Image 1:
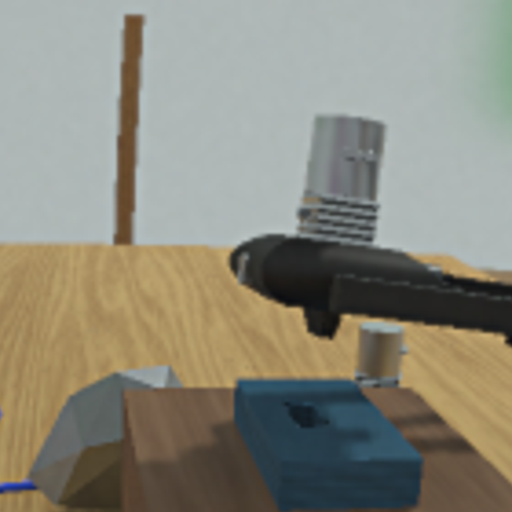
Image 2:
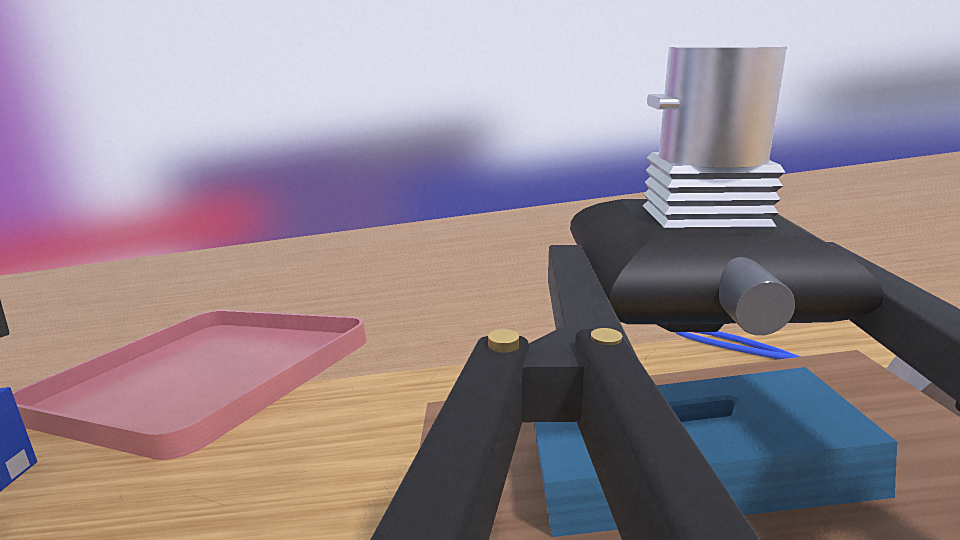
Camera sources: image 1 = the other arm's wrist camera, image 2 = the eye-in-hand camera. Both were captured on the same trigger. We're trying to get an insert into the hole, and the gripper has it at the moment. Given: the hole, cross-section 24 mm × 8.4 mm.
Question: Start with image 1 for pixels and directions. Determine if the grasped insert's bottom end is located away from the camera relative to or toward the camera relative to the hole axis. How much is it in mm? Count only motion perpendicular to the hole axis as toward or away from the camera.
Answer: away, 1.3 mm

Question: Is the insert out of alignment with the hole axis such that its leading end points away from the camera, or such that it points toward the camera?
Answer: toward

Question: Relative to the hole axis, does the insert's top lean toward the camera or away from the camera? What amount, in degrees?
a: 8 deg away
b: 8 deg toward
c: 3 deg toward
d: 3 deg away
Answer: a

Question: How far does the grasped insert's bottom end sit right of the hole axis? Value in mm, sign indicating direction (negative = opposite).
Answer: +2.6

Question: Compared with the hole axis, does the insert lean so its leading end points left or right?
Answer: left

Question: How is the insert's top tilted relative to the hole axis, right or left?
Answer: right
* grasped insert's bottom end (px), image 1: (320, 336)
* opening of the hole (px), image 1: (306, 413)
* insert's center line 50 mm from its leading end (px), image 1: (345, 157)
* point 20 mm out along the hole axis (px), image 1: (310, 344)
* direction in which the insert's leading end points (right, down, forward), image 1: [-0.14, 0.97, 0.19]
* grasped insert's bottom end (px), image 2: (691, 327)
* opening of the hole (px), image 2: (689, 409)
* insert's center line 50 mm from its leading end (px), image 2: (719, 102)
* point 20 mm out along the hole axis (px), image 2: (685, 333)
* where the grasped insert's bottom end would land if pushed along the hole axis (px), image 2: (695, 415)
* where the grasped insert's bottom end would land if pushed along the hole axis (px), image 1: (315, 412)

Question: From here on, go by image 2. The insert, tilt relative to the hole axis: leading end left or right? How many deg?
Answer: left, 8 deg

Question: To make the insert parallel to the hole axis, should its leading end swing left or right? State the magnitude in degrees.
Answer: right, 8 deg
